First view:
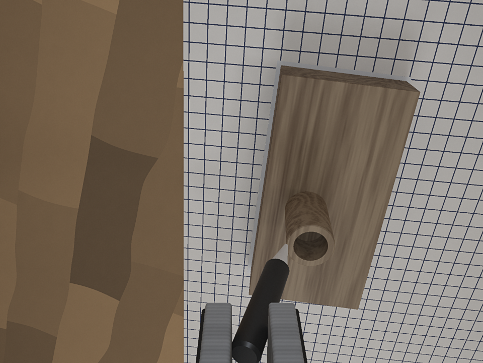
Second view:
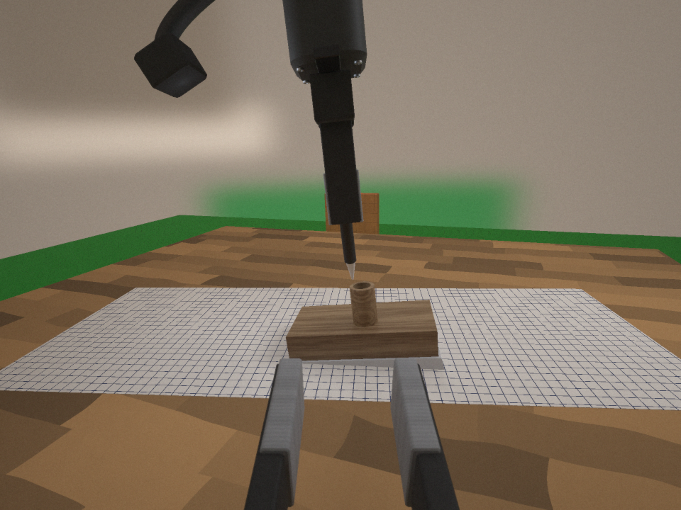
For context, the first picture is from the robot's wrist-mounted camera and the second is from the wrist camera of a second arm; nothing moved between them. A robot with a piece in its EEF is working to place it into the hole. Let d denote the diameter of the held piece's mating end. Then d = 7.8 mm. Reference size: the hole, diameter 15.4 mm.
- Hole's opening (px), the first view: (310, 246)
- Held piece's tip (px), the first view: (286, 245)
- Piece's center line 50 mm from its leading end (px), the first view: (255, 326)
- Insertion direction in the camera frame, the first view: [0.07, -0.42, 0.91]
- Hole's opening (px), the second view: (361, 285)
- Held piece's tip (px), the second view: (352, 279)
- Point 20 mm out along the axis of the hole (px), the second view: (359, 263)
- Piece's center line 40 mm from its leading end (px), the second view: (347, 235)
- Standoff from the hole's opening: 1.1 cm
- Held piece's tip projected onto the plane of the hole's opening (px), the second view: (354, 291)
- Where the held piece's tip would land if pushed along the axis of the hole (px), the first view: (285, 231)
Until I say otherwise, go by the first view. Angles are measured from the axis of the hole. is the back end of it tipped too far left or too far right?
left
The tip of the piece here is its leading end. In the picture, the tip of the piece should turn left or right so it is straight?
left
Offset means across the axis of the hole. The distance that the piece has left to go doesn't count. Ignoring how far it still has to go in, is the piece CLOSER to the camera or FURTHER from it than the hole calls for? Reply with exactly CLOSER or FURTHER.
CLOSER
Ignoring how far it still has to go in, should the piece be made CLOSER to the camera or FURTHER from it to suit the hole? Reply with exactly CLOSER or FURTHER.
FURTHER
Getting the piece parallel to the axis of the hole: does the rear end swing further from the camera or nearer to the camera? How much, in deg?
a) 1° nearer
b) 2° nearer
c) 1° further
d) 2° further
d
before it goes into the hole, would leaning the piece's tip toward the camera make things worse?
no
